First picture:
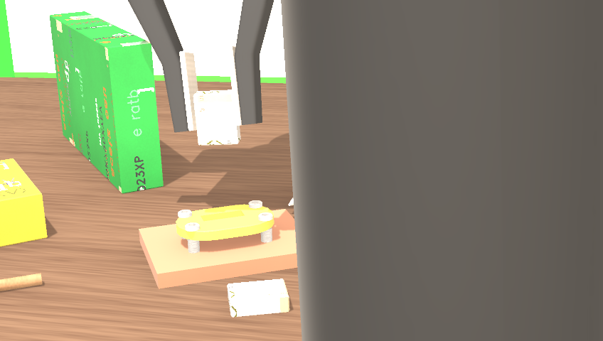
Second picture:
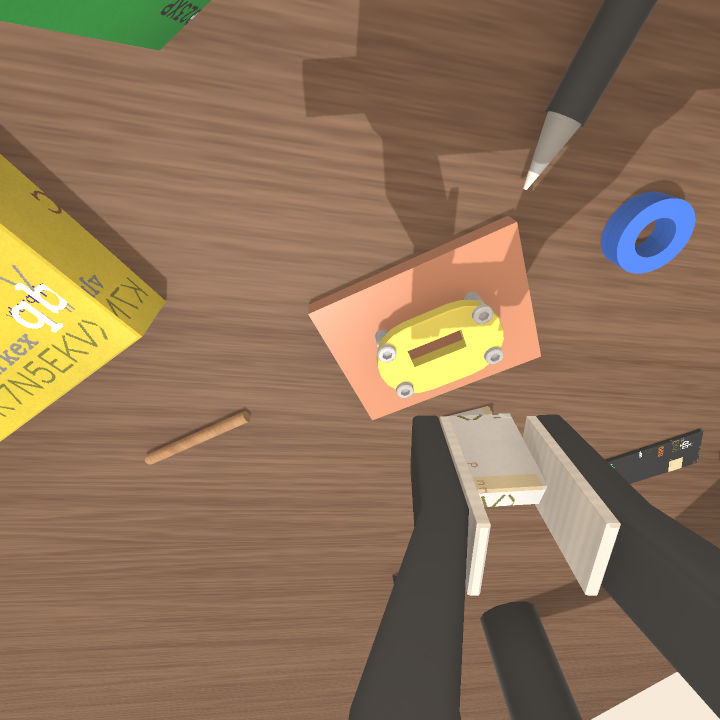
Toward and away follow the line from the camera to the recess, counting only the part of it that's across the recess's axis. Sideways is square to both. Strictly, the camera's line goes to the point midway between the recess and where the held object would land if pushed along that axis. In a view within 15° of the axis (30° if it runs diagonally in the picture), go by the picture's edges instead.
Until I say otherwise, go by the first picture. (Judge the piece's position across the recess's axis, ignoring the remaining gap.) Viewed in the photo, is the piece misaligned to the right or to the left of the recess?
Right
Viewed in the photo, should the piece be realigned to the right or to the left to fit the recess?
Left
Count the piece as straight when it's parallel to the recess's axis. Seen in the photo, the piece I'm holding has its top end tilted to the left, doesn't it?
Yes
